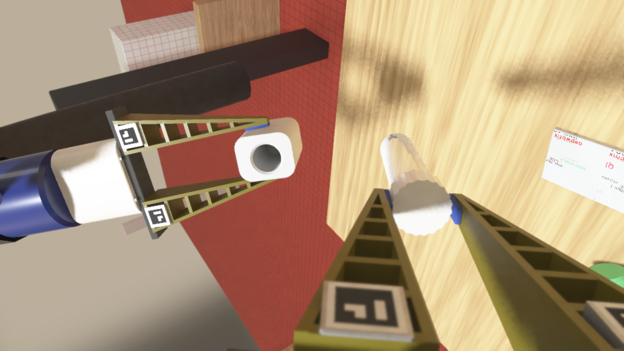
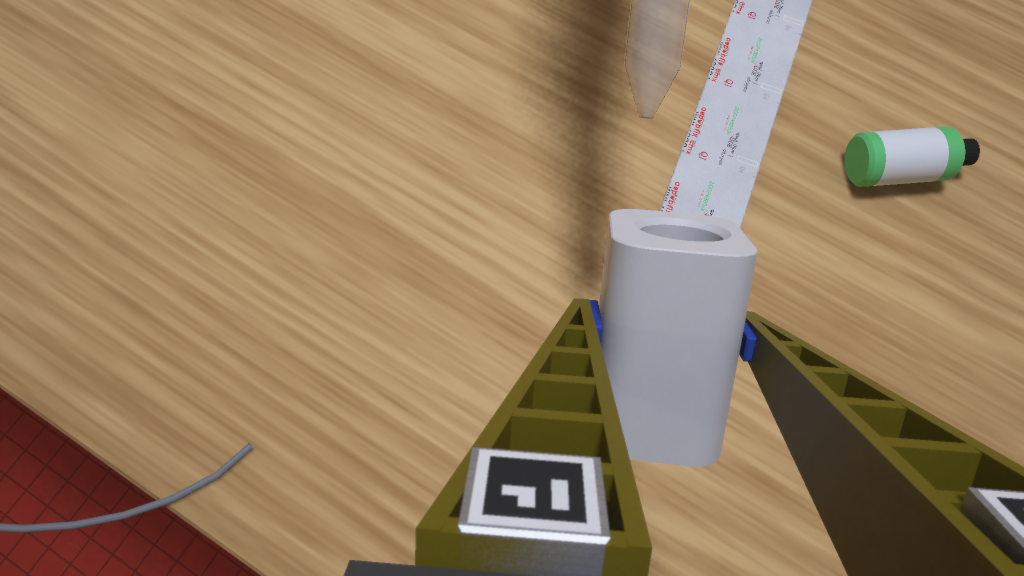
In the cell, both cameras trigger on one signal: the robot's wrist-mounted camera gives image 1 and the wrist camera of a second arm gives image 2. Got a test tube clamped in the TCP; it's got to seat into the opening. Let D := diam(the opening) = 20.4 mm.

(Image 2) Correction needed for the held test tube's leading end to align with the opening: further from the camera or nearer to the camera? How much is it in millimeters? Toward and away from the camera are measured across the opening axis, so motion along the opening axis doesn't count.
86.0 mm nearer
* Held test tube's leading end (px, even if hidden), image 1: (393, 141)
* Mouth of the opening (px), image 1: (266, 158)
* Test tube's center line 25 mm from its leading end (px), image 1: (398, 152)
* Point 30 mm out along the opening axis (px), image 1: (258, 172)
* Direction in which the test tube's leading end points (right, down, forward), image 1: [0.08, -0.32, 0.94]
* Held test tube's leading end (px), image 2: (646, 117)
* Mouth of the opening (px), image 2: (682, 228)
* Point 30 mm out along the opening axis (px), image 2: (700, 103)
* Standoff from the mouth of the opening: 18.8 mm
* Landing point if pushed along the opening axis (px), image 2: (639, 170)
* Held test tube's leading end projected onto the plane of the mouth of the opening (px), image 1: (390, 134)
